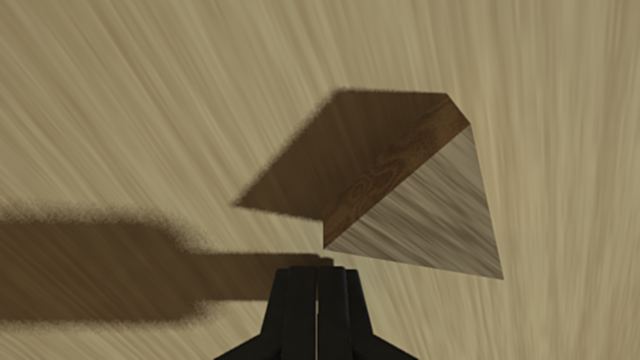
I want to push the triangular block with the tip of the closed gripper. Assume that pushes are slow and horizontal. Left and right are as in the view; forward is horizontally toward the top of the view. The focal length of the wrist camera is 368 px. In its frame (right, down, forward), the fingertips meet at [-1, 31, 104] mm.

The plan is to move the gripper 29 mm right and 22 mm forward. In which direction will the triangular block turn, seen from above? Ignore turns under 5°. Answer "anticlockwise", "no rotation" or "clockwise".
anticlockwise
